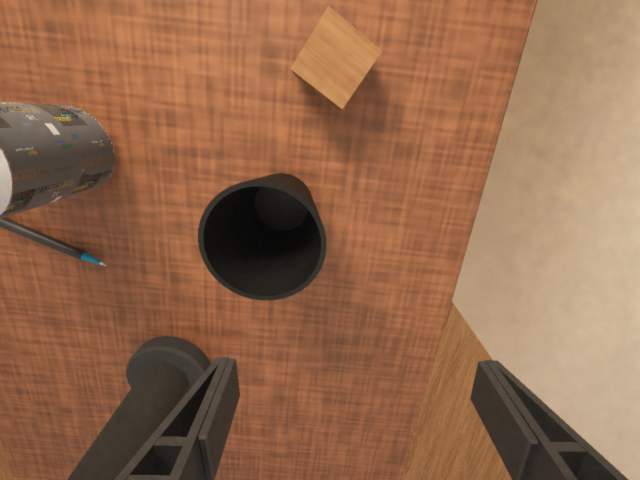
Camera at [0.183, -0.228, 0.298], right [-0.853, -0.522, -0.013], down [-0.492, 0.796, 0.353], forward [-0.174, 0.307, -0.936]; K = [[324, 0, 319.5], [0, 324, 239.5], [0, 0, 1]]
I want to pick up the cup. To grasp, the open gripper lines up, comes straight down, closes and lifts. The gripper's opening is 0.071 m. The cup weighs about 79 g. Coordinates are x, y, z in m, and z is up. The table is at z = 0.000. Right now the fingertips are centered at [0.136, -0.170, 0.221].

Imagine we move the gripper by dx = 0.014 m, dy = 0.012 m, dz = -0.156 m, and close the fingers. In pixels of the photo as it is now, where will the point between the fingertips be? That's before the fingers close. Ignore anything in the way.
[312, 225]

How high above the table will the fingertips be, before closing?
0.064 m

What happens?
It's held firmly, and lifts cleanly.
